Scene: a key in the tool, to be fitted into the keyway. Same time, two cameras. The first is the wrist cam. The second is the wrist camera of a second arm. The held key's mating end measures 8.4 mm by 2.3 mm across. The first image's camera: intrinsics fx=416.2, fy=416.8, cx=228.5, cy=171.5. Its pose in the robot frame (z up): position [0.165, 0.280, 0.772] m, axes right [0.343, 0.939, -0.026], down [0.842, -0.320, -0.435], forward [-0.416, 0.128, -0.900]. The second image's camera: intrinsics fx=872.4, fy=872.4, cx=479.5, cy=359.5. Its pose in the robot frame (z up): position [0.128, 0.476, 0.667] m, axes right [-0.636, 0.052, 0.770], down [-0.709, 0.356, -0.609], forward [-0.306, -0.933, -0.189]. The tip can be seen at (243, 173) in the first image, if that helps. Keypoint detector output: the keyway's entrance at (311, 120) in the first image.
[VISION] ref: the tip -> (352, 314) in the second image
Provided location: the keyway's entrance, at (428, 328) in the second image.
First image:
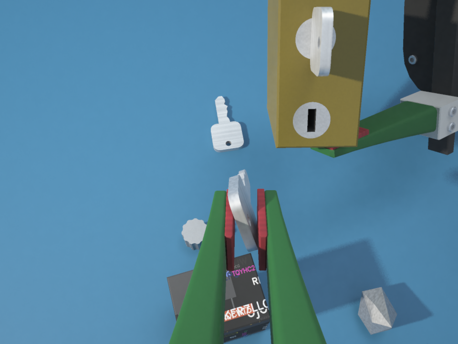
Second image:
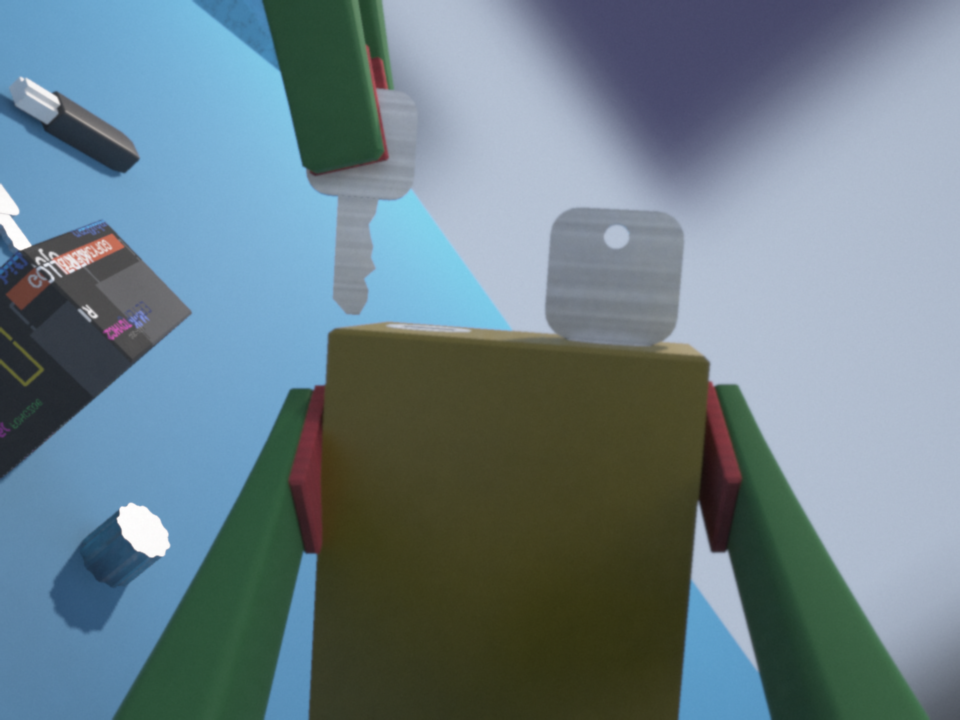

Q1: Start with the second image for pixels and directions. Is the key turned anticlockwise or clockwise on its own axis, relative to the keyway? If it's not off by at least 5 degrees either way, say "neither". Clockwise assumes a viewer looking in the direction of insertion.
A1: Anticlockwise
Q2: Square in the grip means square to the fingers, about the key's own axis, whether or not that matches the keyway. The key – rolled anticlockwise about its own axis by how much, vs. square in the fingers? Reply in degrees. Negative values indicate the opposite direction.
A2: 18
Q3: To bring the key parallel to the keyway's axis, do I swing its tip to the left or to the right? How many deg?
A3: 0 degrees
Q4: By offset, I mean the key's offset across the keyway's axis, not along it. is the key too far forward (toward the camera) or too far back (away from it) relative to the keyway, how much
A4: too far back, 31.0 mm
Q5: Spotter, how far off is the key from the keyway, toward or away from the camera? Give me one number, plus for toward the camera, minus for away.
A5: -31.0 mm
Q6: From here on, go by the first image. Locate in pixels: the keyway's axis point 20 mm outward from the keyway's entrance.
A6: (320, 135)
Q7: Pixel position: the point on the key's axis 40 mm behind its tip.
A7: (244, 221)
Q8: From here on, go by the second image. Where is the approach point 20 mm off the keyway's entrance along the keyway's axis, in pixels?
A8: (436, 208)
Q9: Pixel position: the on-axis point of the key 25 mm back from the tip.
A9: (359, 189)
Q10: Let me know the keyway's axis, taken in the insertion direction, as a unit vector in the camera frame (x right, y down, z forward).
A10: [-0.07, 0.99, 0.09]
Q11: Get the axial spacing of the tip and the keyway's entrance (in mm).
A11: 0.1 mm
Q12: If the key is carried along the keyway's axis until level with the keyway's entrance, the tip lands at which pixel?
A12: (352, 315)
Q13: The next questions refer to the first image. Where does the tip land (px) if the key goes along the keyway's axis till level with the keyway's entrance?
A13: (243, 173)
